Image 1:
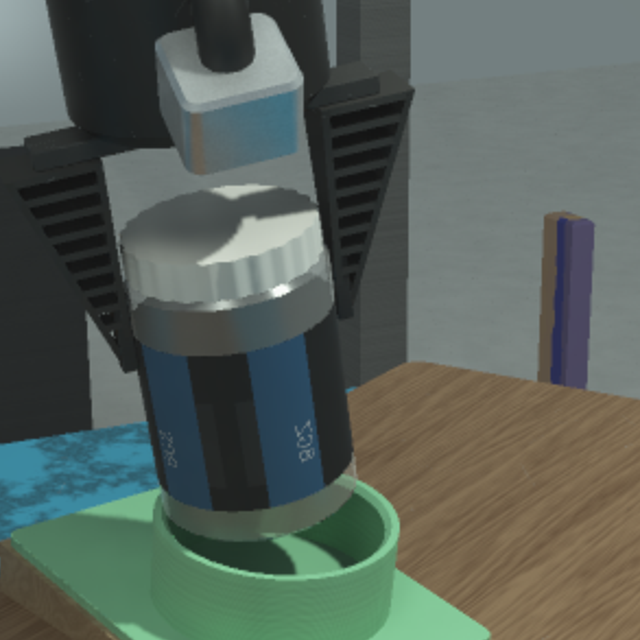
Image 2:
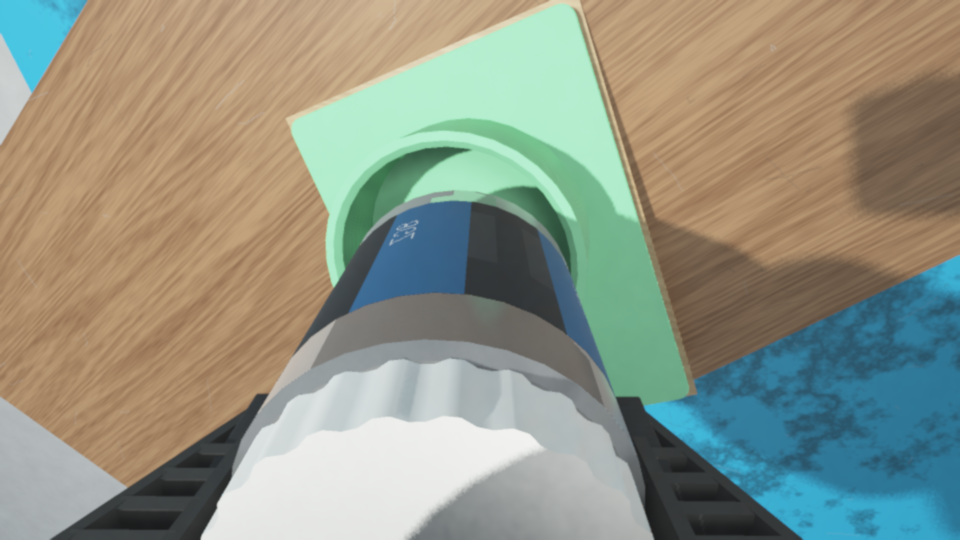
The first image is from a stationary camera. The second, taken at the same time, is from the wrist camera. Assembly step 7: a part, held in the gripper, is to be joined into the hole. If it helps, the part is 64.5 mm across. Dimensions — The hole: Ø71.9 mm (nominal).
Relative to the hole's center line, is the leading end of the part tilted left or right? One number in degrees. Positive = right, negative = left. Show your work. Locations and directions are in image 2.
Leading end at (459, 295)
50 mm back along its center line: (450, 397)
If it were straight, that would be at (402, 392)
The difference has a component of 46.1 px right
At about 4.59 px/mm, that's 46.1 / 4.59 = 10.0 mm
Its back end leans asin(10.0 / 50) = 12° that way, so its leading end points left
Final answer: -12
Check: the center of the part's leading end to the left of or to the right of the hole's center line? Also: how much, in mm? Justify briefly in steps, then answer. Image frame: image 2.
Leading end at (459, 295), hole at (450, 268)
Gap along the axis ≈ 6.2 mm
Pushed straight in, it lands at (464, 287)
Its miss has a component of 14.1 px right
Scale that way ≈ 3.21 px/mm
Offset = 14.1 / 3.21 = 4.4 mm
Final answer: right, 4.4 mm
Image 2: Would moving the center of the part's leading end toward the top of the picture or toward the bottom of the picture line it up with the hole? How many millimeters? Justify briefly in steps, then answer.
Leading end at (459, 295), hole at (450, 268)
Gap along the axis ≈ 6.2 mm
Pushed straight in, it lands at (464, 287)
Its miss has a component of 17.9 px toward the bottom of the picture
Scale that way ≈ 3.04 px/mm
Offset = 17.9 / 3.04 = 5.9 mm
Final answer: up, 5.9 mm
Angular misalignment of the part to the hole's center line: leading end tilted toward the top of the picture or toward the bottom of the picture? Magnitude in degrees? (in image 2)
up, 1°
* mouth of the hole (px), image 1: (276, 515)
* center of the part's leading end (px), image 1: (259, 491)
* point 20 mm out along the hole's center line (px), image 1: (280, 461)
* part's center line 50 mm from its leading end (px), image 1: (238, 356)
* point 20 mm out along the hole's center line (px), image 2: (431, 295)
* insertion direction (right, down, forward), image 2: [0.21, -0.37, 0.91]
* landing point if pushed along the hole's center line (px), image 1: (258, 508)
